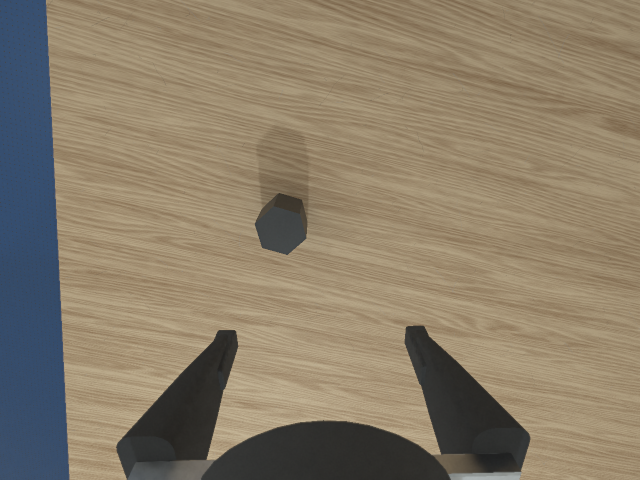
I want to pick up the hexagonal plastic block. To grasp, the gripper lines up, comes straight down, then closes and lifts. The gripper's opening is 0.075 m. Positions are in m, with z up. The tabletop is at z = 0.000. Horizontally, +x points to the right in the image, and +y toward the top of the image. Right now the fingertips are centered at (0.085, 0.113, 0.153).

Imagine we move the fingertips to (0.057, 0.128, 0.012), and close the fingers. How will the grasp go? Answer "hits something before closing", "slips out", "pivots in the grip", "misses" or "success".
success

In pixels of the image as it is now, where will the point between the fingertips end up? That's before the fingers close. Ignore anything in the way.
(284, 210)

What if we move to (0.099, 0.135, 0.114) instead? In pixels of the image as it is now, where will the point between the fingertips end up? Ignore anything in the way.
(347, 255)

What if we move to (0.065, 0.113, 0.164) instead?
(273, 354)

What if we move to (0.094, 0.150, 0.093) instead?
(336, 215)

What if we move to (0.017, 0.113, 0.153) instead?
(168, 337)

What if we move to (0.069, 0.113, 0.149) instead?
(287, 331)

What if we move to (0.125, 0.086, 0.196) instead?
(432, 472)

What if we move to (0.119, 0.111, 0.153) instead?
(396, 339)

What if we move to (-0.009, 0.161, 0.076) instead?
(163, 190)
